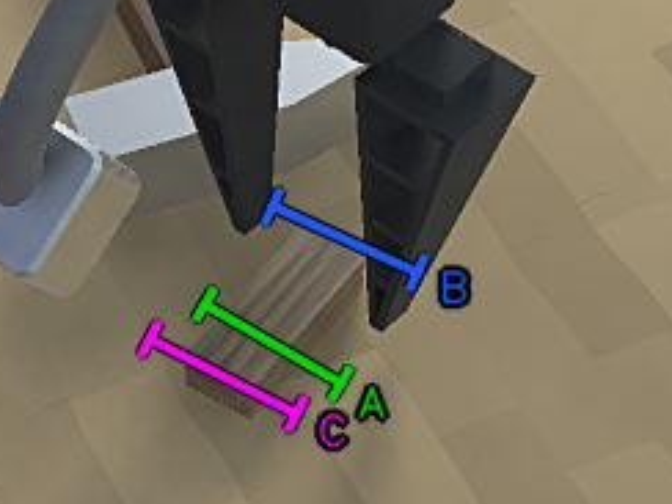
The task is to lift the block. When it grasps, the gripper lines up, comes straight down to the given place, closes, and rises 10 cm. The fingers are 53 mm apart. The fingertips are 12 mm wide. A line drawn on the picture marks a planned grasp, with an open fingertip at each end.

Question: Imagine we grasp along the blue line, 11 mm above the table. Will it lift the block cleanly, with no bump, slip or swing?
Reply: No
